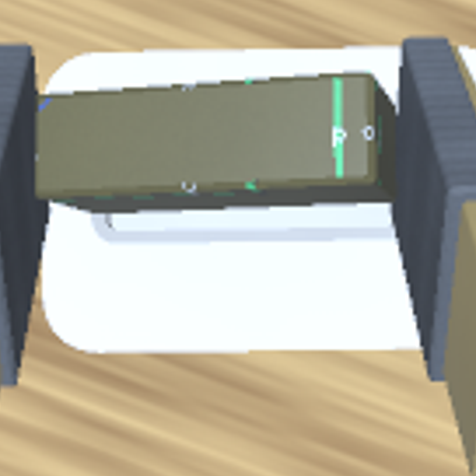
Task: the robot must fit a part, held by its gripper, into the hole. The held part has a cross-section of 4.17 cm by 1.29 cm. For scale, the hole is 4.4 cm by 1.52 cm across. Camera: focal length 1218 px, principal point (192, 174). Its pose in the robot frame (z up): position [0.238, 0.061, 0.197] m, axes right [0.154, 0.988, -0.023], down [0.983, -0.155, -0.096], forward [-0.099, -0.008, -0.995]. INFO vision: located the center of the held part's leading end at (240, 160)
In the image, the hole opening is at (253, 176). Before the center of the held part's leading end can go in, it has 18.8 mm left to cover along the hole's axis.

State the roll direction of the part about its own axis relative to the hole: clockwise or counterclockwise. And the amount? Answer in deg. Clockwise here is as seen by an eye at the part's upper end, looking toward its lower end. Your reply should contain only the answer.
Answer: 0.0°
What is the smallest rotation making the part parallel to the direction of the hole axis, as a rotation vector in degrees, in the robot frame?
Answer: [-15, 5, 0]
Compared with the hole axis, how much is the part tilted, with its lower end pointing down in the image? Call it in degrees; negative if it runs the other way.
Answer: +2.3
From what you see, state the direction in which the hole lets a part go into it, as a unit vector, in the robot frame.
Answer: [0.00, 0.00, -1.00]
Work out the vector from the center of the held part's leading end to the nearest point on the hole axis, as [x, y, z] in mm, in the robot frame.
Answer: [0.6, 2.2, 0.0]
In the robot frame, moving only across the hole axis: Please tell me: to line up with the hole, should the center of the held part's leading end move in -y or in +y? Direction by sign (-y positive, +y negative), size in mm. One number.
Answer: -2
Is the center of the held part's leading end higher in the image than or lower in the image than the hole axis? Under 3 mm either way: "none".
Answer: none
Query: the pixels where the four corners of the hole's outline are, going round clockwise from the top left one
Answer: (104, 128), (401, 123), (404, 226), (104, 230)
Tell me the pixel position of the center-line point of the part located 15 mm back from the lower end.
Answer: (208, 143)
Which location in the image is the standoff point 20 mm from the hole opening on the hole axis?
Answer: (257, 162)
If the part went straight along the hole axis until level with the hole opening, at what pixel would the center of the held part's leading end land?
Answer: (238, 174)
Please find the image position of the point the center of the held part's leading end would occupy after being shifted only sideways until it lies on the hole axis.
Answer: (257, 163)
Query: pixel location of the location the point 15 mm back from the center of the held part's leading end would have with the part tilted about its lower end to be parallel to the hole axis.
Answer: (242, 147)
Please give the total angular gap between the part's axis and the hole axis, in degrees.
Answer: 15.9
